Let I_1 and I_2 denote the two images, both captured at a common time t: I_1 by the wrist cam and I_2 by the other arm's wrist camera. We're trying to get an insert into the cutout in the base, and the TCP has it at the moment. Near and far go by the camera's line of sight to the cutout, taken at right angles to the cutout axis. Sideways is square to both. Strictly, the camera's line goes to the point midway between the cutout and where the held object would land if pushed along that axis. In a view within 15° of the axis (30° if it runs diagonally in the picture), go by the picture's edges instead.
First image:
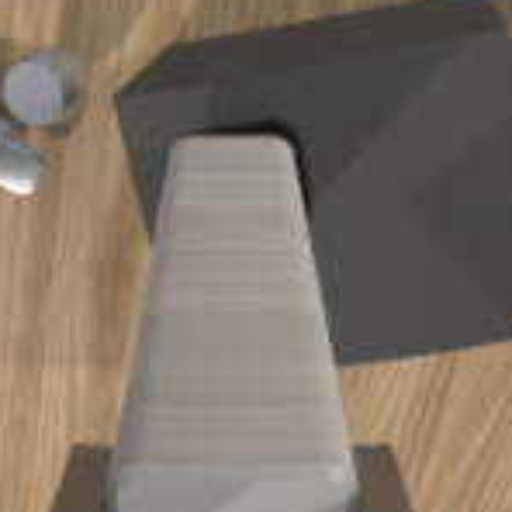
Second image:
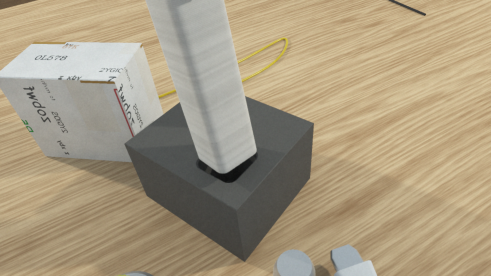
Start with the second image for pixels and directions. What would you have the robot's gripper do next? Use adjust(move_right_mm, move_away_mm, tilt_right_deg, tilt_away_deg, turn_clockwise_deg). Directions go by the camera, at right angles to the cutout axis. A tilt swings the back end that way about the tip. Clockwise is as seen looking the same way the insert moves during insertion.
adjust(-0.8, 1.8, 5, -9, -12)
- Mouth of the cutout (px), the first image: (245, 182)
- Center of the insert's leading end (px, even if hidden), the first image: (231, 189)
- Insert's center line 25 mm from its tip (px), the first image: (231, 244)
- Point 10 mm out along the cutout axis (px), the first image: (236, 201)
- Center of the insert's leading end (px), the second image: (227, 155)
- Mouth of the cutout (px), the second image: (227, 159)
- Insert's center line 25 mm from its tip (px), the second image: (216, 115)
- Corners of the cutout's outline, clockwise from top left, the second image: (193, 164), (223, 136), (259, 154), (230, 184)
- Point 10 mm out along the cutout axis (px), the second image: (224, 146)
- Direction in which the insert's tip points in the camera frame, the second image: [0.19, 0.80, 0.56]
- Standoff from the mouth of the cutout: 4.9 mm
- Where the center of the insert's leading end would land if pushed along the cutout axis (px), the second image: (228, 161)
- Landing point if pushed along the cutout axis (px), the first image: (235, 180)
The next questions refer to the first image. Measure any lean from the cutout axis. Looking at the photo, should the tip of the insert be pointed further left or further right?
It should be pointed further right.
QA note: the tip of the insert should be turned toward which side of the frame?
Right
